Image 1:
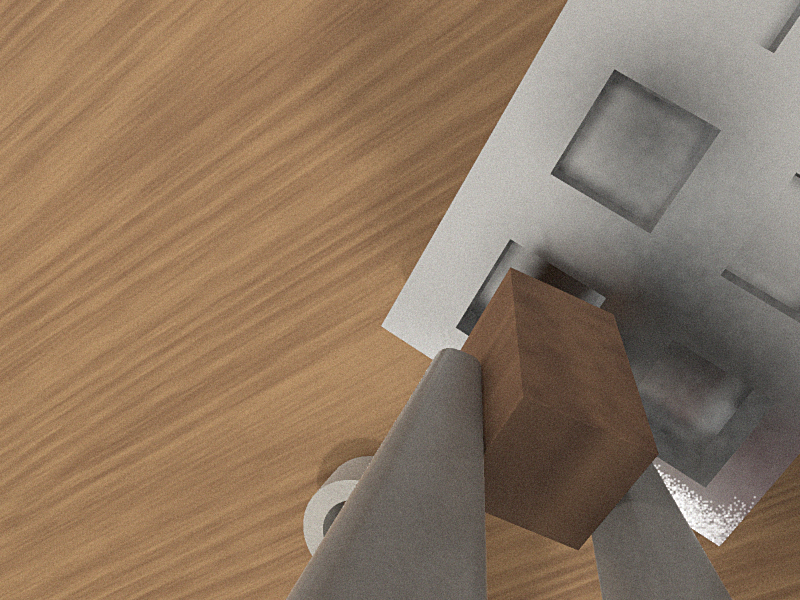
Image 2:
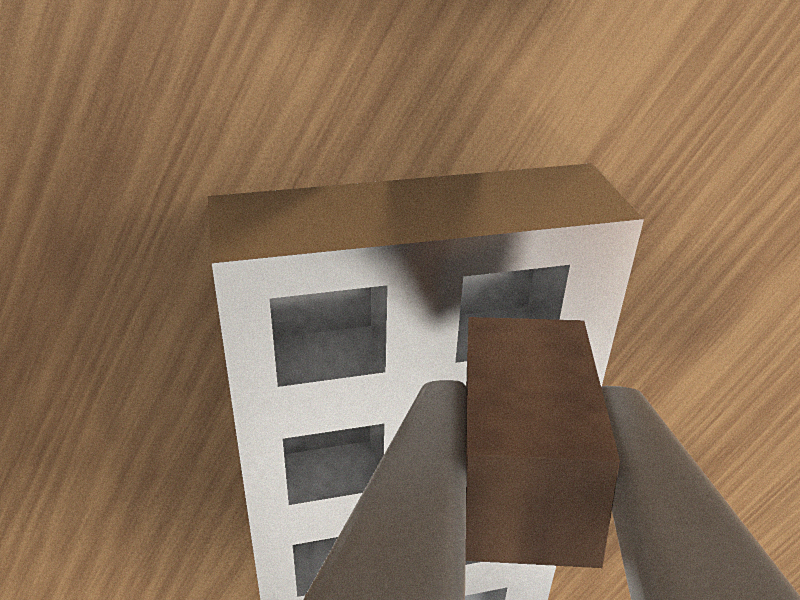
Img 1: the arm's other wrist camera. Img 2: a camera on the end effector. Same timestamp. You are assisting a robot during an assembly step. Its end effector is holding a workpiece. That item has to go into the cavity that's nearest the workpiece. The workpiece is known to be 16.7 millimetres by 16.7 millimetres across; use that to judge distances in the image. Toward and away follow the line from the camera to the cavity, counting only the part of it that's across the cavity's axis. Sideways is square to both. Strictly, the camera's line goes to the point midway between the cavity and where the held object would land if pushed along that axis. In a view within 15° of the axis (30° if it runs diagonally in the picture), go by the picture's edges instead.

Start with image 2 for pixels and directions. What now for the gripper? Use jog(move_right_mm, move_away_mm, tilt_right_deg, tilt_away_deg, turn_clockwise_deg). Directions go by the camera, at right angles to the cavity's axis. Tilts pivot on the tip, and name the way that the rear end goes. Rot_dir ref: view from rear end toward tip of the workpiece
jog(2.3, 0.4, 12, 16, 2)
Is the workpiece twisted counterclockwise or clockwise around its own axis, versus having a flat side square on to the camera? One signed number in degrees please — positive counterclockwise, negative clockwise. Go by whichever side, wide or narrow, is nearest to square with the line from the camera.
-8
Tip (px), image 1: (533, 335)
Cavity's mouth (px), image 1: (528, 313)
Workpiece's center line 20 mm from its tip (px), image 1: (544, 418)
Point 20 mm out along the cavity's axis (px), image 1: (508, 347)
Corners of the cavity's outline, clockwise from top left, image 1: (510, 238), (606, 298), (546, 385), (455, 327)
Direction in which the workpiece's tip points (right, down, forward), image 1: [0.08, -0.48, 0.87]
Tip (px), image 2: (522, 366)
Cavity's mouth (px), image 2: (511, 315)
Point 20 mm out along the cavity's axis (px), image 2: (558, 400)
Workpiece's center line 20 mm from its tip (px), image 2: (531, 452)
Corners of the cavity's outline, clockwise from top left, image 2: (463, 276), (570, 264), (553, 349), (455, 362)
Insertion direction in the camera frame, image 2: [-0.23, -0.59, 0.78]
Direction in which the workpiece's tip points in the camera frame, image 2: [0.08, -0.48, 0.87]
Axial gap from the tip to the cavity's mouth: 11 mm
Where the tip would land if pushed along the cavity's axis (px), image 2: (497, 320)
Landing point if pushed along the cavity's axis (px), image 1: (542, 316)
